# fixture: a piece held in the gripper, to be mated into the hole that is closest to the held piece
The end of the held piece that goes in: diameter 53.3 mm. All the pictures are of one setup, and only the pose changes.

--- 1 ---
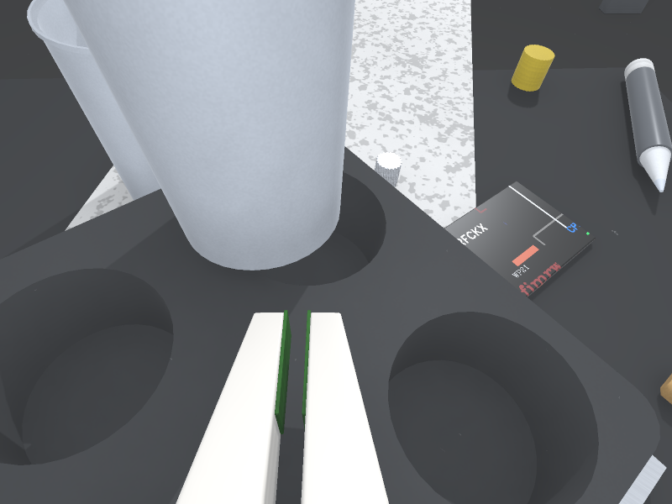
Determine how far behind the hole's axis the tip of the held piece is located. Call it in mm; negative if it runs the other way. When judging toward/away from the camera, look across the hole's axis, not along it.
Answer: 0
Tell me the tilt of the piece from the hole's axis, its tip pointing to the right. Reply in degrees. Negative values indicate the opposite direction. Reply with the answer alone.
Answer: 4
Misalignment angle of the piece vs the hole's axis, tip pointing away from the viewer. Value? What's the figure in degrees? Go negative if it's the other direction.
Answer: -5
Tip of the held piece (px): (262, 210)

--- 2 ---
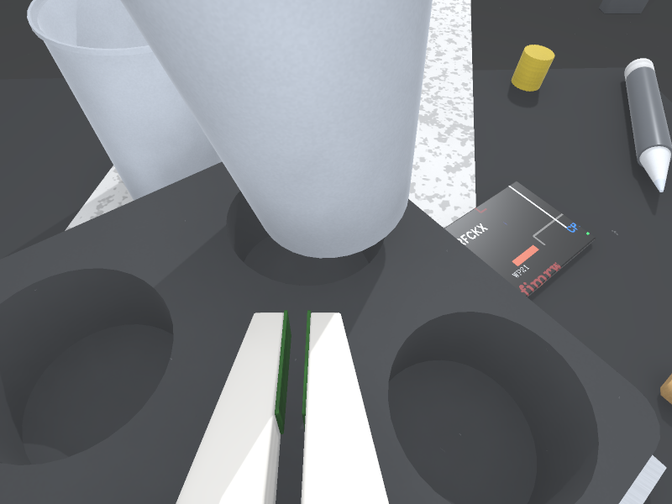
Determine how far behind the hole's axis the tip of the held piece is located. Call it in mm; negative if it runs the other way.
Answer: 4
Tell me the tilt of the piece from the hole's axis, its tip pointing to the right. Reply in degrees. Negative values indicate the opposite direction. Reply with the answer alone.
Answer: 11
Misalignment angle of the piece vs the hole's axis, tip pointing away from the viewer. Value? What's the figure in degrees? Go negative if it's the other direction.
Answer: 6
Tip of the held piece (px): (332, 192)

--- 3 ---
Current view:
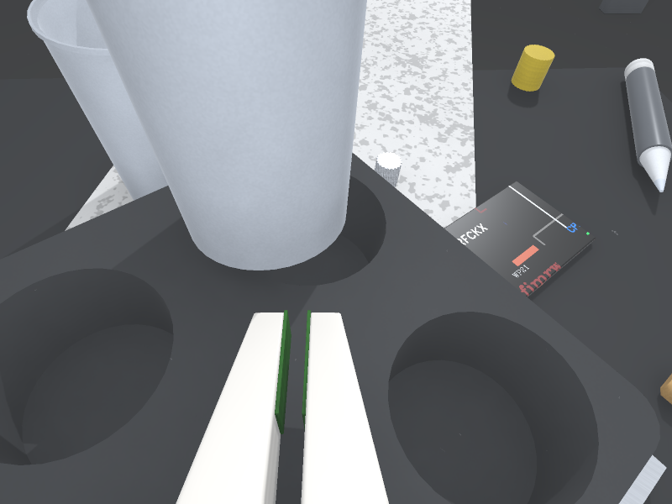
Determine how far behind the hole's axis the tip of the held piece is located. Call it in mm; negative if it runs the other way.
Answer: -2
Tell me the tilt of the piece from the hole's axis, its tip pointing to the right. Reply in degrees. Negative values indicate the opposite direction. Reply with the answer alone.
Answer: 3
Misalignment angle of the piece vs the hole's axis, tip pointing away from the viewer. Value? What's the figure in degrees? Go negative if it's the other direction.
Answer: -8
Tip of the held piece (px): (268, 213)

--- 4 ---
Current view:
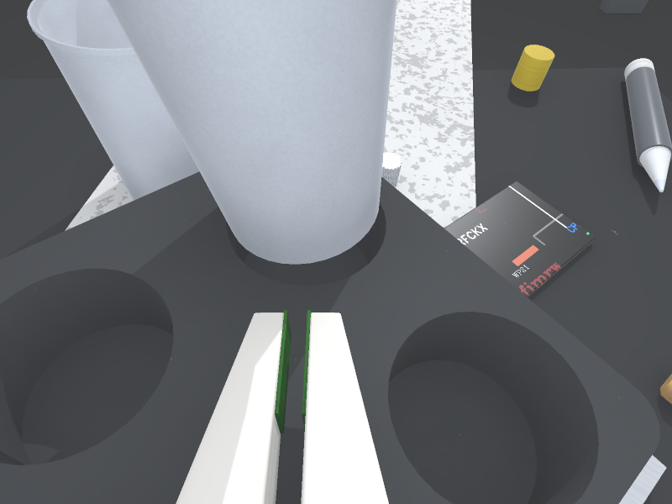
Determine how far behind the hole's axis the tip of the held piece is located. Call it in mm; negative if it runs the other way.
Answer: 3
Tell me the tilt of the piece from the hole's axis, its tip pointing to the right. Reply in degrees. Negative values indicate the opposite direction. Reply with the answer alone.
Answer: 8
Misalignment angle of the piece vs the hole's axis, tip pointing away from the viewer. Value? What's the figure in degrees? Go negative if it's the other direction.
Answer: -1
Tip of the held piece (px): (303, 203)

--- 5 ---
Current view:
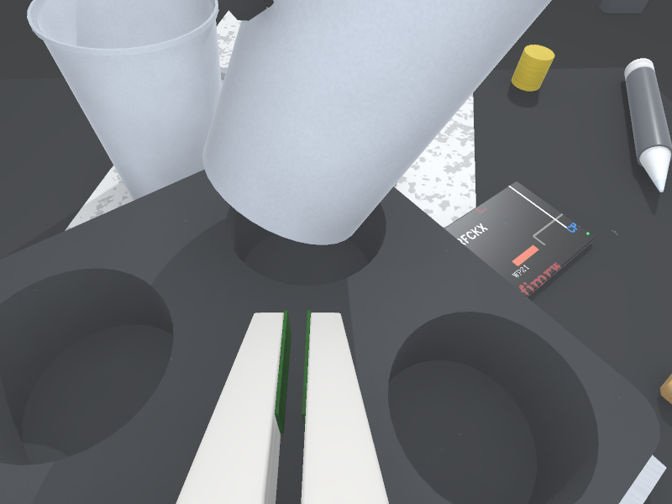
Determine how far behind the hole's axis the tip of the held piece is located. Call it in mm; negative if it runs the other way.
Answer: -3
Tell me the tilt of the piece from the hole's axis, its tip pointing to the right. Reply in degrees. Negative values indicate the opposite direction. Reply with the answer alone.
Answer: -26
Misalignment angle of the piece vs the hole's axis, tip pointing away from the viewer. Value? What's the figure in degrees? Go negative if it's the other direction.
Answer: -11
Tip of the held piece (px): (286, 183)

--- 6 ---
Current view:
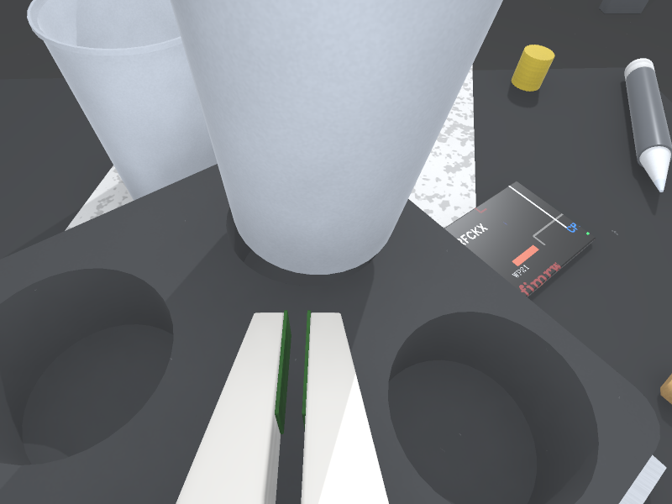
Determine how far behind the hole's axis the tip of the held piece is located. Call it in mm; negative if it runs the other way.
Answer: -6
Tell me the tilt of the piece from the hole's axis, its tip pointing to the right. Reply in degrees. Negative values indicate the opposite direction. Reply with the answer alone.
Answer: -2
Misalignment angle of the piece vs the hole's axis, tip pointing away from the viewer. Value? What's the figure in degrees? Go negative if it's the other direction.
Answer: 4
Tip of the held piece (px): (315, 204)

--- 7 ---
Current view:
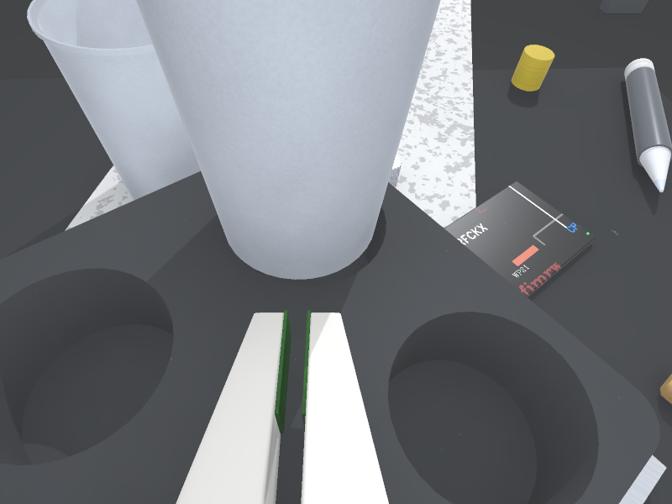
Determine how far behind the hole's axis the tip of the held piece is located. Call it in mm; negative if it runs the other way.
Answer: -1
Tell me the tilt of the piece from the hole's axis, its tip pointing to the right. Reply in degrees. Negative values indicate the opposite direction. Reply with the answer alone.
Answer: 1
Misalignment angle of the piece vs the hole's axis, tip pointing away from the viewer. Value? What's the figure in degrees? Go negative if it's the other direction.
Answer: 1
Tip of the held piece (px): (300, 216)

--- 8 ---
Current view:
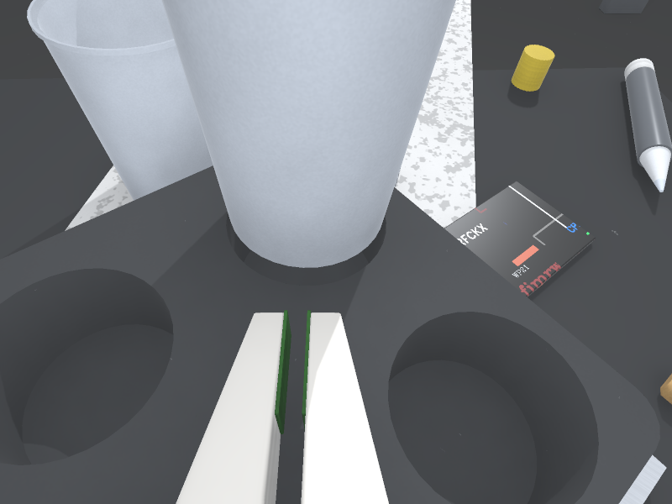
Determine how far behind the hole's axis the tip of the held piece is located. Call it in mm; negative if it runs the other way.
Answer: 0
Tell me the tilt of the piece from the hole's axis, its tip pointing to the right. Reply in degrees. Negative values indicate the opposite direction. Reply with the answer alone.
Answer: 0
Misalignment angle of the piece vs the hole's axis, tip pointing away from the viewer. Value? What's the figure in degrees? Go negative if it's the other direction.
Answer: 0
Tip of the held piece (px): (307, 204)
